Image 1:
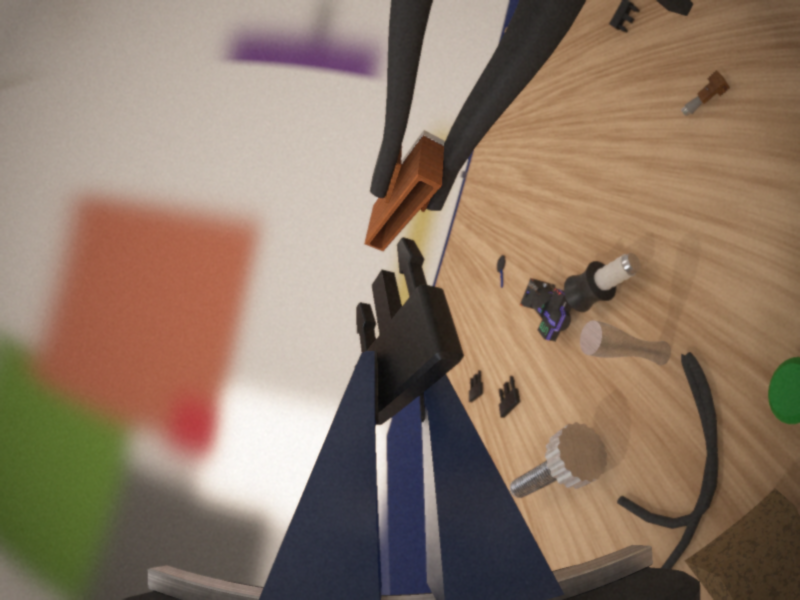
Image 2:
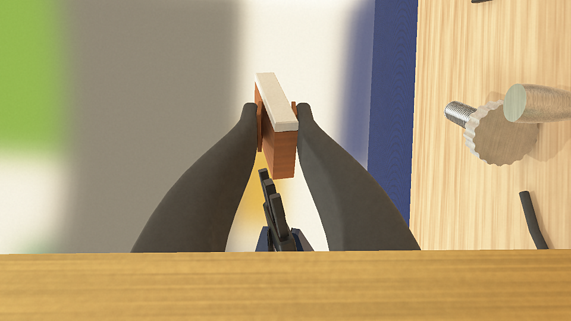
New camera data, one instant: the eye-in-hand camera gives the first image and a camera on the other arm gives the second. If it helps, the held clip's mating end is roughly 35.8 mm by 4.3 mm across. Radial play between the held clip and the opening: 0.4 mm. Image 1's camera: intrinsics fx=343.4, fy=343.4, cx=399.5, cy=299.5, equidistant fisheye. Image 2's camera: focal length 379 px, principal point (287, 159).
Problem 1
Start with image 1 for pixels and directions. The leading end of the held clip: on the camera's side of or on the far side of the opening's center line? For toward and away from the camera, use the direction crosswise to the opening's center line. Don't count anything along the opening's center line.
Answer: Far side

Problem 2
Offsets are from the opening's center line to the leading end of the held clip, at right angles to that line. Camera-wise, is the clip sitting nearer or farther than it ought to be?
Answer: farther

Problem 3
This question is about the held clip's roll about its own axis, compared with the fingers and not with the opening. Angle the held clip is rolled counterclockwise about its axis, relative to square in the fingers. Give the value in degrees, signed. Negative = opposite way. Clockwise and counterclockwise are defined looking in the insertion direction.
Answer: -26

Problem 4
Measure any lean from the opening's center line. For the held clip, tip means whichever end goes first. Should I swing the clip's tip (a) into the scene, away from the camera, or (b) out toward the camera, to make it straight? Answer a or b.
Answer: b

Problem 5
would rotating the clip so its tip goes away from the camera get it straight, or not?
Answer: no

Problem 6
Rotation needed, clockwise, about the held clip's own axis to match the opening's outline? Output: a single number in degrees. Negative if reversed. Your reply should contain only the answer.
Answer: -1

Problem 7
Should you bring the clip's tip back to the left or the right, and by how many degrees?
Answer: The right, 15°

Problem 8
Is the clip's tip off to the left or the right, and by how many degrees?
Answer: The left, 15°

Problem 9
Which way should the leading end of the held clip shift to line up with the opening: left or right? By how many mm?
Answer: Right, 2 mm

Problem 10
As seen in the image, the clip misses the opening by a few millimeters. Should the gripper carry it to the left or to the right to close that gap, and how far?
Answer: To the right, 2 mm

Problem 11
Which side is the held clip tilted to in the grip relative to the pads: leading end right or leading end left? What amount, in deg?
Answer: Left, 7°
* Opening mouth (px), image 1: (398, 218)
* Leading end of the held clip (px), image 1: (382, 277)
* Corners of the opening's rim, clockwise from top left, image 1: (419, 179), (434, 187), (381, 249), (368, 244)
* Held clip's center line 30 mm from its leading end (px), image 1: (399, 367)
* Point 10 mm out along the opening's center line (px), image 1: (393, 243)
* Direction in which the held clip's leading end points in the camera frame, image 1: [-0.17, -0.77, 0.61]
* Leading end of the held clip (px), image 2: (268, 181)
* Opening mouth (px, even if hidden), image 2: (272, 148)
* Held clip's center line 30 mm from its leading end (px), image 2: (281, 238)
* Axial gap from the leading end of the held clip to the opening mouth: 21 mm
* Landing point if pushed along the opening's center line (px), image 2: (269, 143)
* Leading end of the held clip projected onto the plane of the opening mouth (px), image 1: (391, 225)
